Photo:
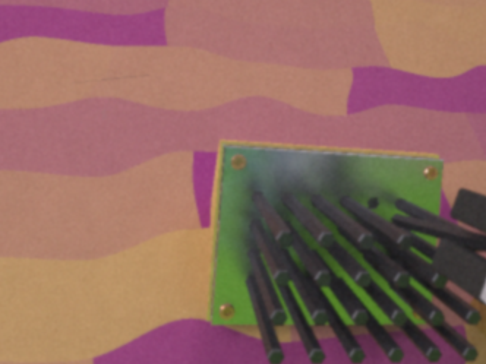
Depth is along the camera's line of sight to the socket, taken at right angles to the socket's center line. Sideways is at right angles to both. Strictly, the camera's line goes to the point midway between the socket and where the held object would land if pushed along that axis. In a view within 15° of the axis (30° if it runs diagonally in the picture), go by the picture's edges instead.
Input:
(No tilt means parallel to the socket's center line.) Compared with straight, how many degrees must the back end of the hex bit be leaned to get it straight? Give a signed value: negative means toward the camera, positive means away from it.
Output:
-3.8°
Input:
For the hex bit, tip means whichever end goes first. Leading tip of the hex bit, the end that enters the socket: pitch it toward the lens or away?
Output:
Away
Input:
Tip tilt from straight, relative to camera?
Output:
3.8° toward the camera.
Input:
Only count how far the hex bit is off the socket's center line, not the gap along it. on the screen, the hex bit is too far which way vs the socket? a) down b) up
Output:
a
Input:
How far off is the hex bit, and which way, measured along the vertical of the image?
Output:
1.1 mm toward the bottom
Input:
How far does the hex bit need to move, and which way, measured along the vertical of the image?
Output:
1.1 mm toward the top
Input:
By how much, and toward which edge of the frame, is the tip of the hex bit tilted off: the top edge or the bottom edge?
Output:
7.8° toward the bottom edge
